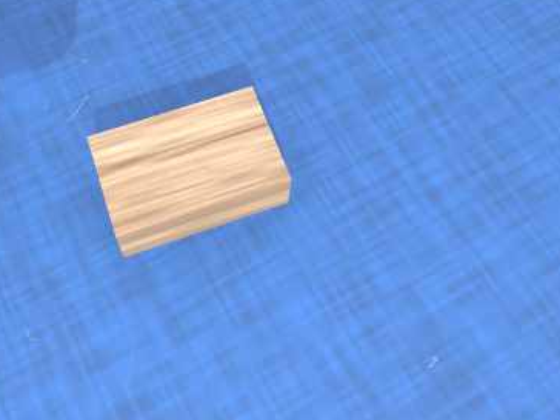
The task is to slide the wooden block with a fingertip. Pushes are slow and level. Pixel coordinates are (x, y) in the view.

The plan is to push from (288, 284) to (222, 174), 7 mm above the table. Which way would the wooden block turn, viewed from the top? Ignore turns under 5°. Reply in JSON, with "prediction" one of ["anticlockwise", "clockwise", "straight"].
{"prediction": "anticlockwise"}

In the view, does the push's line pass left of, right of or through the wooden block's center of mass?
Right of it

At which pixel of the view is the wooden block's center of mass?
(189, 170)
